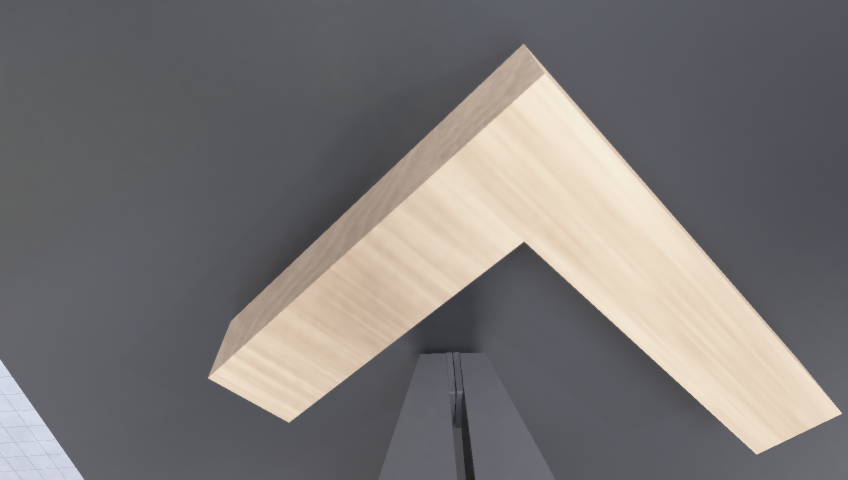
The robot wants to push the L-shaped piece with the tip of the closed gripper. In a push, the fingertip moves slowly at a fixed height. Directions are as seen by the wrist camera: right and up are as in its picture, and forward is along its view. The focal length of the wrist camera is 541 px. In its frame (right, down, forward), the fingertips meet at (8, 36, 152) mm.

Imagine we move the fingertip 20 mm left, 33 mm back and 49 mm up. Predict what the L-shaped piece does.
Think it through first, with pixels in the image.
The push goes from (451, 369) to (369, 182).
In the image, it goes mostly up.
The center of mass is at (545, 284). Projected to the push's height, it's at (541, 272).
The push's line passes left of the center of mass.
Pushing up, left of the center of mass, turns it clockwise.
Answer: It slides, and turns clockwise by about 30° (seen from above).
